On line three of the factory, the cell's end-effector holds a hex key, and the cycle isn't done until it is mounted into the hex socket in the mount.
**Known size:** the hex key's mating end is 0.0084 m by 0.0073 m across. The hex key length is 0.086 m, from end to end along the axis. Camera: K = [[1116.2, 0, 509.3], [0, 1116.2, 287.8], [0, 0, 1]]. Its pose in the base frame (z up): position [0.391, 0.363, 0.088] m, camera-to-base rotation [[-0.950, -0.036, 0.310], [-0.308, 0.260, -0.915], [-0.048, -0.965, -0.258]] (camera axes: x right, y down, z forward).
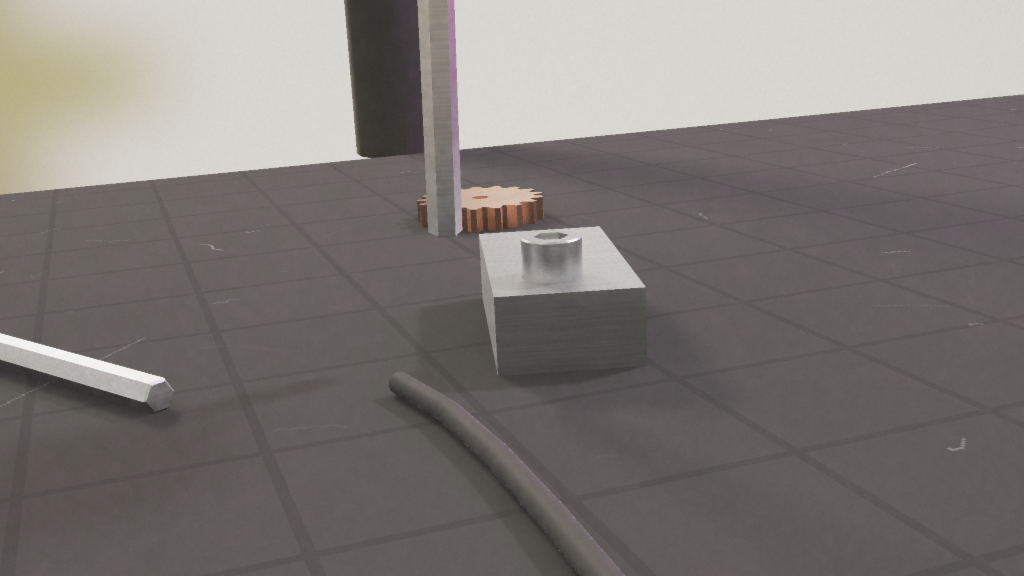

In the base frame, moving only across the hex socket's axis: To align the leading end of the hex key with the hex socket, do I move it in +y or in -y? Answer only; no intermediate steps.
-y
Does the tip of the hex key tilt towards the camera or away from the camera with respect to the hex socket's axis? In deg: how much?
6.2 deg away
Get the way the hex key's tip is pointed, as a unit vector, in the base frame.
[0.06, -0.09, -0.99]
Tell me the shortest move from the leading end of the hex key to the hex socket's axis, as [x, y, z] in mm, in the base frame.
[-24.4, -8.3, 0.0]
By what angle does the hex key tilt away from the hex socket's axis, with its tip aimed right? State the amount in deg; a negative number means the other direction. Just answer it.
-1.6
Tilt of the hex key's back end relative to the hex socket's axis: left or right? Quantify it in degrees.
1.6 deg right
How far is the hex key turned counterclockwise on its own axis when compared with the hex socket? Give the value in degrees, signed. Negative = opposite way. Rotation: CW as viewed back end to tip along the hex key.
+5.5
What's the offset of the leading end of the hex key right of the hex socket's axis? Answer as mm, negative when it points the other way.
-25.8
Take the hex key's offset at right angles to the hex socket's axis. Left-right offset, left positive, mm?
25.8 mm
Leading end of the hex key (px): (445, 233)
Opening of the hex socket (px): (551, 235)
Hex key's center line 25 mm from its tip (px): (441, 132)
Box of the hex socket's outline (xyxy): [534, 232, 568, 239]
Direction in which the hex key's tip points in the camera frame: [0.02, 0.93, 0.36]
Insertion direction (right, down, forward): [0.05, 0.96, 0.26]
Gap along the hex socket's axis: 2.0 mm
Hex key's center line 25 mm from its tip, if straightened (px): (438, 130)
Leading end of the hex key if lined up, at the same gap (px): (550, 228)
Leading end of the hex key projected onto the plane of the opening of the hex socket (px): (445, 241)
